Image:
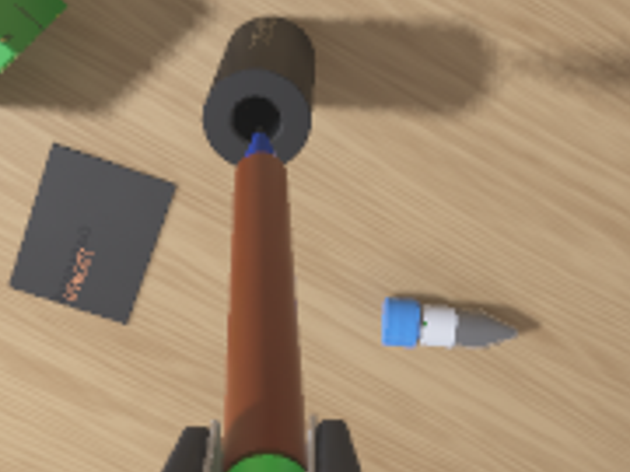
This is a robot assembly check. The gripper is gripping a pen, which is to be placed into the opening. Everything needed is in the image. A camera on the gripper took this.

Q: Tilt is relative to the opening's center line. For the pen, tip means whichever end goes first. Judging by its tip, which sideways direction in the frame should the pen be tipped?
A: Right

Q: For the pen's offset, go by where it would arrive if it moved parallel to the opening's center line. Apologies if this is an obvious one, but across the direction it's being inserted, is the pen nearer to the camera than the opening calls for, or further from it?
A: nearer
